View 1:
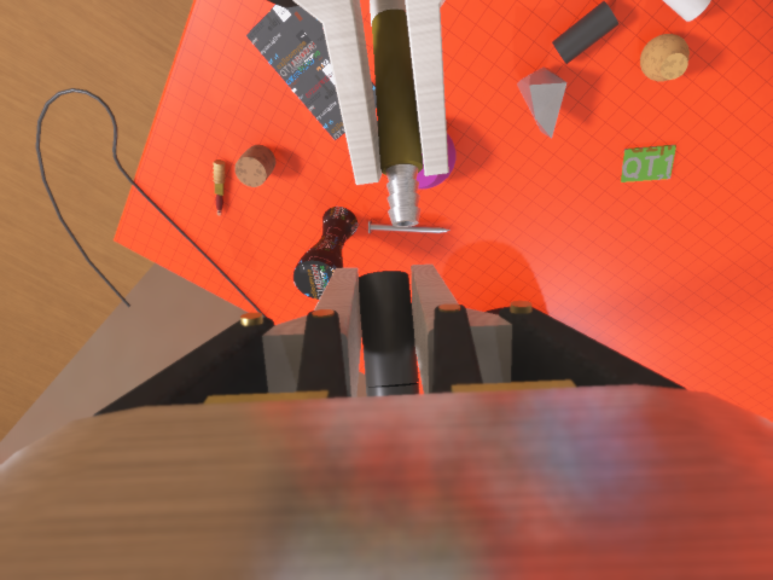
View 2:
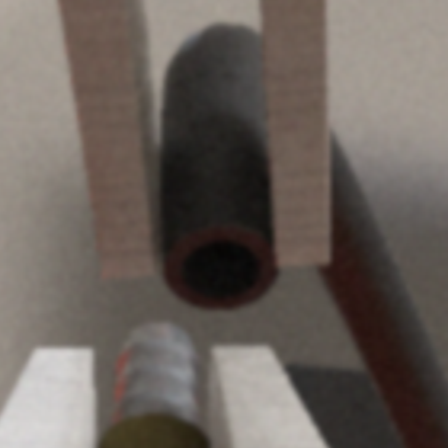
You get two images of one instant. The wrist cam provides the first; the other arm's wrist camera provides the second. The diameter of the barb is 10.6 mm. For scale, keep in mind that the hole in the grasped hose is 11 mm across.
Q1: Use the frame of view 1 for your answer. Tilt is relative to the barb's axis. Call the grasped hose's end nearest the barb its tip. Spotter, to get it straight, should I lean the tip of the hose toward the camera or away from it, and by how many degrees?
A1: Toward the camera, 2°
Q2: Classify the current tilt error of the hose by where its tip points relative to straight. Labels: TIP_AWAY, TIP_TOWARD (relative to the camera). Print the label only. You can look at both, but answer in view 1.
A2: TIP_AWAY
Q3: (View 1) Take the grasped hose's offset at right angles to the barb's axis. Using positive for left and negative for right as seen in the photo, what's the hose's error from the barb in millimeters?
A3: +8.0 mm
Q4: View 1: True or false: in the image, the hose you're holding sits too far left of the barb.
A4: True
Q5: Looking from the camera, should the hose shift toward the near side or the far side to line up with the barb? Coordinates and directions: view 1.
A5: Near side
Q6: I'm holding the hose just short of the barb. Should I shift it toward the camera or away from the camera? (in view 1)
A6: I should shift it toward the camera.
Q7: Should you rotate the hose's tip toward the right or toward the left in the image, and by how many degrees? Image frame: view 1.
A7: Toward the right, 2°
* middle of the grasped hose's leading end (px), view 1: (383, 276)
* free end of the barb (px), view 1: (405, 223)
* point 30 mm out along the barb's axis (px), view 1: (411, 317)
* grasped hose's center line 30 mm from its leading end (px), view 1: (391, 371)
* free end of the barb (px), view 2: (158, 346)
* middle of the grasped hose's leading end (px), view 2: (221, 270)
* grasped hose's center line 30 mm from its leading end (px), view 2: (213, 134)
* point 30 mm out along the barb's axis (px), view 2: (163, 199)
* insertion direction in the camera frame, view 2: [-0.02, 0.73, -0.68]
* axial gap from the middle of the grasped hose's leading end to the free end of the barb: 16.1 mm
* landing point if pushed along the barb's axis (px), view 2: (222, 352)
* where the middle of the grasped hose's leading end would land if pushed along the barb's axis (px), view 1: (380, 226)
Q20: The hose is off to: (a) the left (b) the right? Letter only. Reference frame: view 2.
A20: b
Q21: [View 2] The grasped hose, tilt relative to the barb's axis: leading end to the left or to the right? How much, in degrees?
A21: right, 2 deg
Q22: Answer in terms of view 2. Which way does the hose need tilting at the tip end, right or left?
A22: Left
